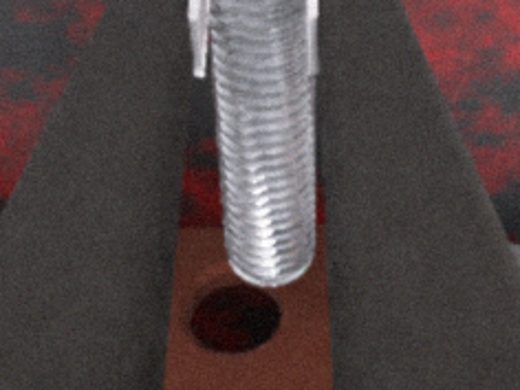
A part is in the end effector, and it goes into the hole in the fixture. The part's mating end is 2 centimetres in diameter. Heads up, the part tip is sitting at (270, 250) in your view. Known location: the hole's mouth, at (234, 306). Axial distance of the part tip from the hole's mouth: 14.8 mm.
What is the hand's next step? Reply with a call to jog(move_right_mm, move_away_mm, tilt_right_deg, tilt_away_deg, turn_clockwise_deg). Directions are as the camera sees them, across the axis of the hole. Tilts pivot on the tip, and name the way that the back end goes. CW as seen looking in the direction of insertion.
jog(-9.0, -2.4, -1, 2, 0)
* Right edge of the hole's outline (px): (281, 300)
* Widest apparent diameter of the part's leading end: 82 px
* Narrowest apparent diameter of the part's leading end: 69 px
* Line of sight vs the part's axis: 36°
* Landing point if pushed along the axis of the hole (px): (273, 292)
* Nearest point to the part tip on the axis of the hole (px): (230, 263)
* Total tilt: 2°
